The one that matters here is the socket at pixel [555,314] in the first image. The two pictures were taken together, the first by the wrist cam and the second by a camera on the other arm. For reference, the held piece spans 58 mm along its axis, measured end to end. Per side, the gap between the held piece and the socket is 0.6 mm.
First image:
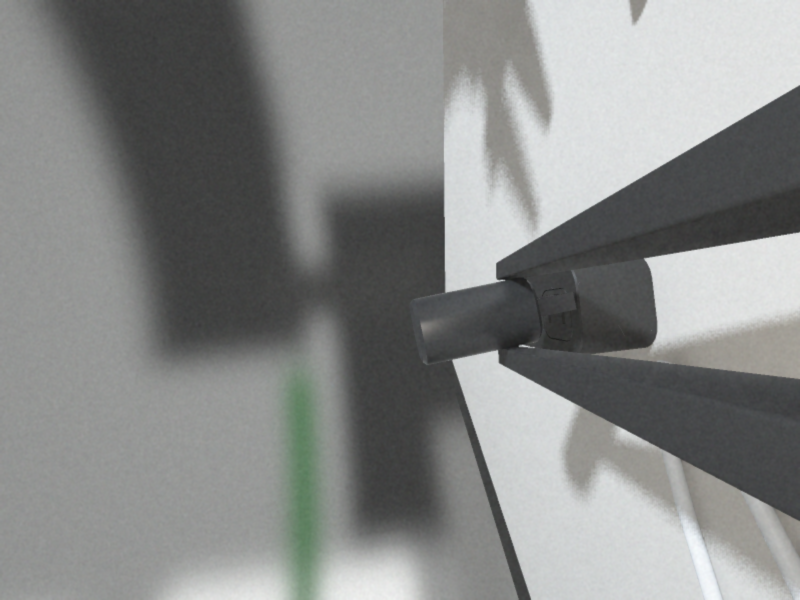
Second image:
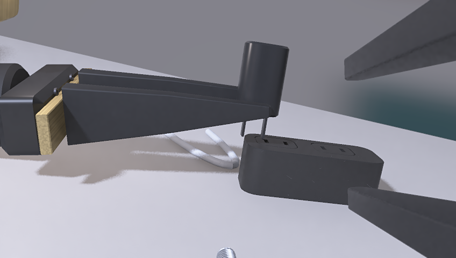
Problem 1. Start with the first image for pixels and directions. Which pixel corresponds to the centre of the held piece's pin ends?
(566, 301)
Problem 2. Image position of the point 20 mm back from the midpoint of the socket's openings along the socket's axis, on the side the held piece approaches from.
(508, 320)
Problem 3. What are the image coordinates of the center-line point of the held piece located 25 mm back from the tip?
(501, 314)
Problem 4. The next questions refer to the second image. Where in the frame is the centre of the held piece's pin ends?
(252, 137)
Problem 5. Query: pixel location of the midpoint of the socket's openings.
(275, 142)
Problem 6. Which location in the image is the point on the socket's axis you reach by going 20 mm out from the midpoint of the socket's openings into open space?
(281, 111)
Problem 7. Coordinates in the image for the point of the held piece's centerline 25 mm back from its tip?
(258, 97)
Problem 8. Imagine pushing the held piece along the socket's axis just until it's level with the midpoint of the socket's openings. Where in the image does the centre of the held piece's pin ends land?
(251, 141)
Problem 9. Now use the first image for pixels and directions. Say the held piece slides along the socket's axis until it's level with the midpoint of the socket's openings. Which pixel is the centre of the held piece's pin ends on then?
(573, 300)
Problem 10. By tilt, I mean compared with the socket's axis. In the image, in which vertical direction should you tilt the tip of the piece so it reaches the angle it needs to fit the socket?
Down
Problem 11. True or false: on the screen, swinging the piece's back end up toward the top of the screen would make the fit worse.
False
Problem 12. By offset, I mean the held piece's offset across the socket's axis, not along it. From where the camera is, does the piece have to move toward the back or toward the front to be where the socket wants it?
back
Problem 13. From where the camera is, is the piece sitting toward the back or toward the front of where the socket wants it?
front
